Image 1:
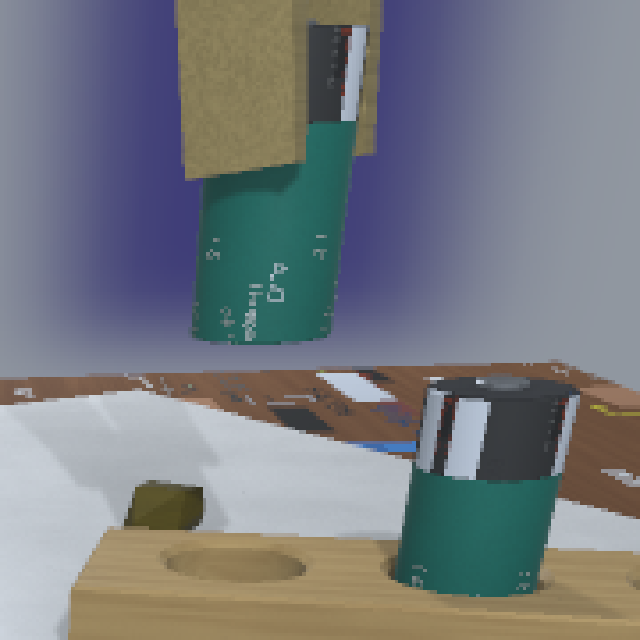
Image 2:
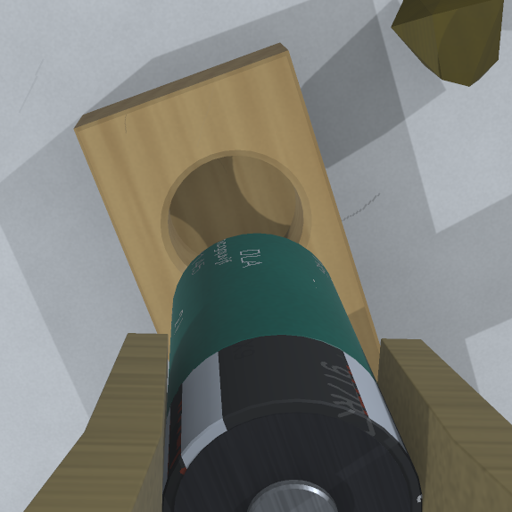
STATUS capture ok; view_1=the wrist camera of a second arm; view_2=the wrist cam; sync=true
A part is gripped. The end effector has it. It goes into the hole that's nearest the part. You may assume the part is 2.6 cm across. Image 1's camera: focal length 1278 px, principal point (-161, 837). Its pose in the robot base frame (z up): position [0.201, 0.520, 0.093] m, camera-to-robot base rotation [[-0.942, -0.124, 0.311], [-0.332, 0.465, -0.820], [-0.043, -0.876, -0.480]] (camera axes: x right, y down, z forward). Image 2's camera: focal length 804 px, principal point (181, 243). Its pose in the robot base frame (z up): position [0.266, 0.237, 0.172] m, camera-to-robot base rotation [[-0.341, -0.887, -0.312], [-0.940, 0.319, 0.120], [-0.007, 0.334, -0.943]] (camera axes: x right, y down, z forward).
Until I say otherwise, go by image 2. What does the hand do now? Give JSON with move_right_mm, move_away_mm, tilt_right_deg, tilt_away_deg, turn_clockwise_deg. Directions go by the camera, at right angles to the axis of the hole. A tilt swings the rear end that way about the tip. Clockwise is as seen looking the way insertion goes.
{"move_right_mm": -0.4, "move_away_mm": 0.1, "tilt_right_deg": 0, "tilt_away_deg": 0, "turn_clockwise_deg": 0}
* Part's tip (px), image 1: (259, 335)
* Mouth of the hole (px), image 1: (235, 559)
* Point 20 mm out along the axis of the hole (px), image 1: (245, 462)
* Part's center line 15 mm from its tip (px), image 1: (268, 250)
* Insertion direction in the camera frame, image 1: [0.04, 0.88, 0.48]
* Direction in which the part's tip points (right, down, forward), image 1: [0.05, 0.88, 0.48]
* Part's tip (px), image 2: (254, 310)
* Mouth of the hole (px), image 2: (236, 224)
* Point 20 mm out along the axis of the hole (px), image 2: (242, 258)
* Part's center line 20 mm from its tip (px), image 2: (265, 371)
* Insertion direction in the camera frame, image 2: [0.01, -0.33, 0.94]
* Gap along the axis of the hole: 44 mm
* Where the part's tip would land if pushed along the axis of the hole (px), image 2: (237, 223)
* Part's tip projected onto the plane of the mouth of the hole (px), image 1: (235, 558)
